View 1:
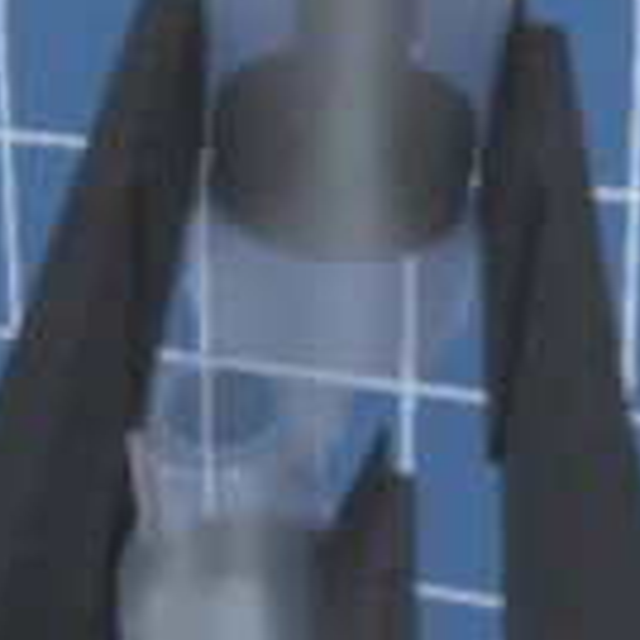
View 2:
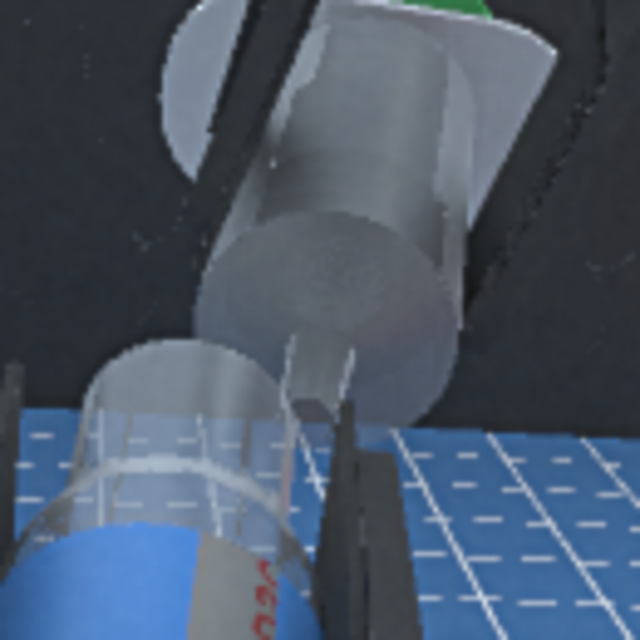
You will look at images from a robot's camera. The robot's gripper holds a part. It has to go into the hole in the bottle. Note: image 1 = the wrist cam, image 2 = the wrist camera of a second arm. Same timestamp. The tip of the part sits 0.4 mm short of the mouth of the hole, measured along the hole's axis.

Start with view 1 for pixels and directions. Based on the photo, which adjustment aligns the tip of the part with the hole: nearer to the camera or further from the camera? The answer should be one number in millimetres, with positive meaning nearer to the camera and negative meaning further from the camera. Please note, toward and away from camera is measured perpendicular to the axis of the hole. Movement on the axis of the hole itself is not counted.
-4.2
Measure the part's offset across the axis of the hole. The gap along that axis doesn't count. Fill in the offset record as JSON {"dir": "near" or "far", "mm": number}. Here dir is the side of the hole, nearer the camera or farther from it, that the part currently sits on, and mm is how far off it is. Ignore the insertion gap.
{"dir": "near", "mm": 4.2}
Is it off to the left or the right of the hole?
right
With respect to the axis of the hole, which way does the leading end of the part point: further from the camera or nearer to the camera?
Nearer
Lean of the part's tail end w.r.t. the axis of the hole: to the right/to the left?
Right
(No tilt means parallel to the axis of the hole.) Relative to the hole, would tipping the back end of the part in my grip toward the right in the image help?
No
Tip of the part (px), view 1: [316, 434]
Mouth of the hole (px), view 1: [223, 406]
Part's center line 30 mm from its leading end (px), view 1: [348, 90]
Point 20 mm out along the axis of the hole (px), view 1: [204, 201]
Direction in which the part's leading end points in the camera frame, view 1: [-0.10, 0.84, 0.53]
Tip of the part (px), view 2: [306, 423]
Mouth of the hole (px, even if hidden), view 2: [189, 425]
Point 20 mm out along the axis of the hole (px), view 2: [211, 272]
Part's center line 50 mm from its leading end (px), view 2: [362, 152]
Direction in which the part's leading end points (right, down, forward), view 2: [-0.11, 0.56, -0.82]
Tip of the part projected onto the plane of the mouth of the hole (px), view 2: [306, 426]
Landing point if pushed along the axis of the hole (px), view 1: [316, 438]
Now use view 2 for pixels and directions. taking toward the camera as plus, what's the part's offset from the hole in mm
+1.0 mm
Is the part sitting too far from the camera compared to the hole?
No
